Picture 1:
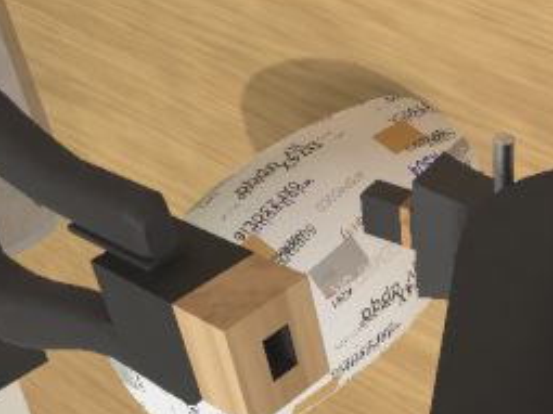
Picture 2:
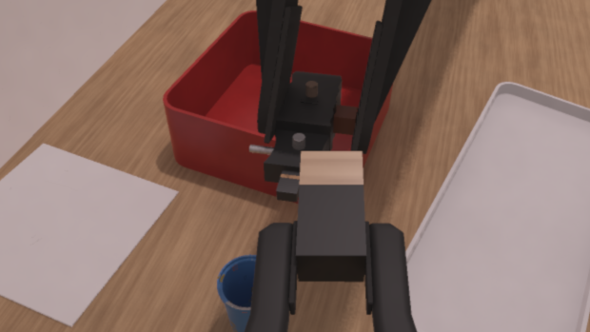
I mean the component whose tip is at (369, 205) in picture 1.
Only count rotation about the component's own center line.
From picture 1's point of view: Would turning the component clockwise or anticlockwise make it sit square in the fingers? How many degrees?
Anticlockwise, 6°

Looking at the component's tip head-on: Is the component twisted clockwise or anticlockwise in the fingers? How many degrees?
Anticlockwise, 6°

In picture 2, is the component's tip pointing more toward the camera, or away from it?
Toward
